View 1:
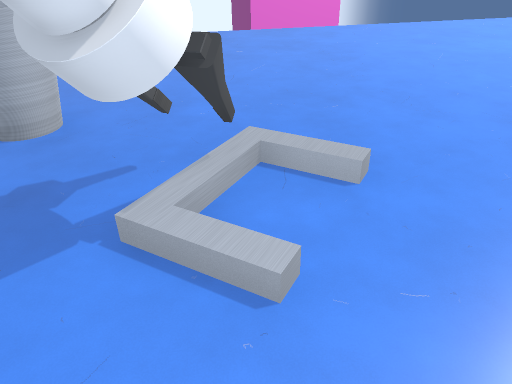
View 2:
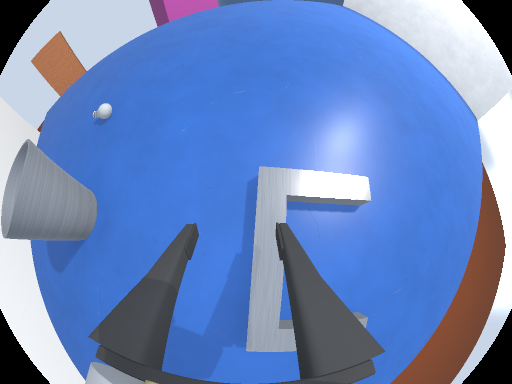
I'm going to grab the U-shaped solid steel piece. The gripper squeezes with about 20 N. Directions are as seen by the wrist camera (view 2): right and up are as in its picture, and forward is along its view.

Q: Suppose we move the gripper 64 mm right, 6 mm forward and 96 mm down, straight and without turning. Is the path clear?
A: No
